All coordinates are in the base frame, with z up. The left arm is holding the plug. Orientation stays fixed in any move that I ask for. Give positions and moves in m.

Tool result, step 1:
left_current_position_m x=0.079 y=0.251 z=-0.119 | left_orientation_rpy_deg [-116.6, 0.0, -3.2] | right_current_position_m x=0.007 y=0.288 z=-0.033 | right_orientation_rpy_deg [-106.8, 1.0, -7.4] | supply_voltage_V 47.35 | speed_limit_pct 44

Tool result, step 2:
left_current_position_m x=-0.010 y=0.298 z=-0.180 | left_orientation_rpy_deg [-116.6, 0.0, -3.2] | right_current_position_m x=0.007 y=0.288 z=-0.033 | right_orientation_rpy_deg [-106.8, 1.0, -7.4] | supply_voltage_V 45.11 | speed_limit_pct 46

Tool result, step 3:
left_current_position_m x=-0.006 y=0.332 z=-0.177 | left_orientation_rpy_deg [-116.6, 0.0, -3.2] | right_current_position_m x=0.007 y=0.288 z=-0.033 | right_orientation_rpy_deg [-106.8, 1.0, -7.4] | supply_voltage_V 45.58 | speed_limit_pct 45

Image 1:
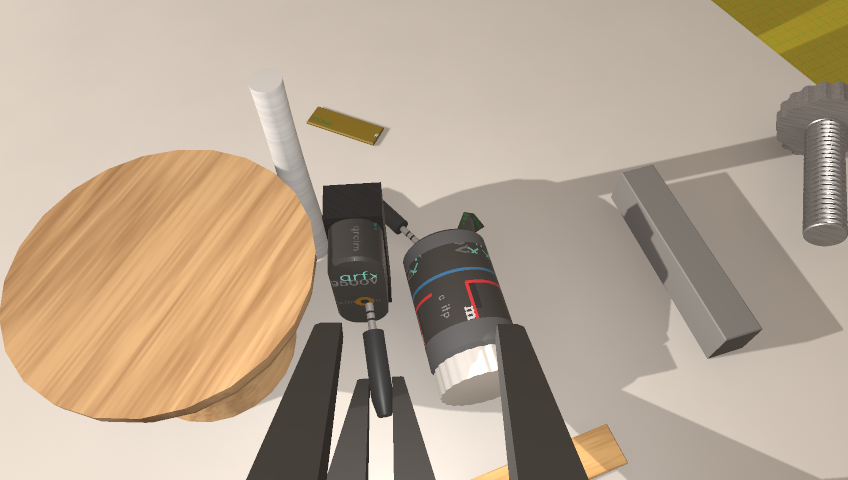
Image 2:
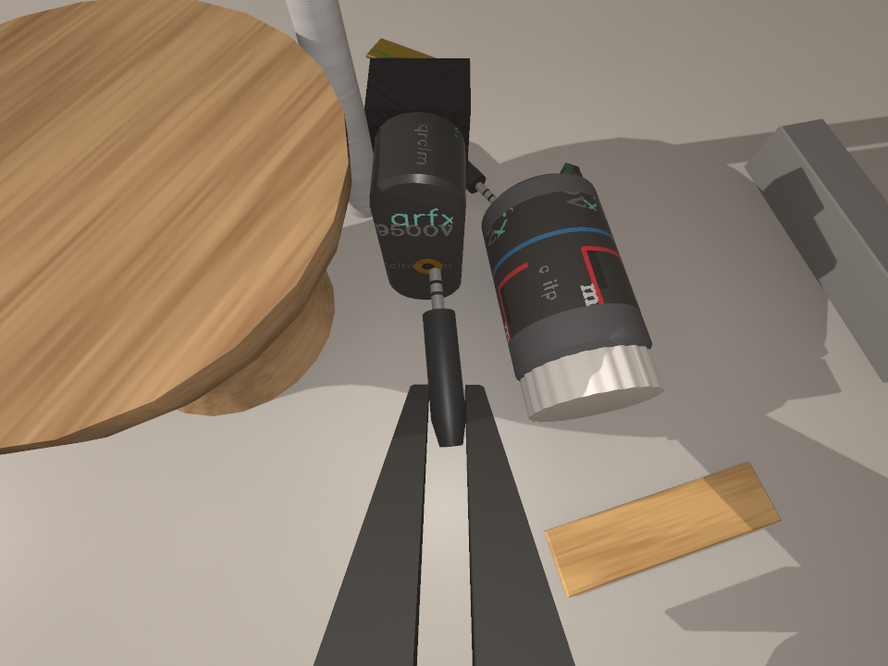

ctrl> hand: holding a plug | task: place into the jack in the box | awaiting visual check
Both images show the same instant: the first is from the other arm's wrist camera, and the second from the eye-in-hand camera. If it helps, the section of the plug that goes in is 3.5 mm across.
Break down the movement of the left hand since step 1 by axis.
x=-0.085 y=0.081 z=-0.058
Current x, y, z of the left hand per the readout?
x=-0.006 y=0.332 z=-0.177
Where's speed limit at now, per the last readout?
45%
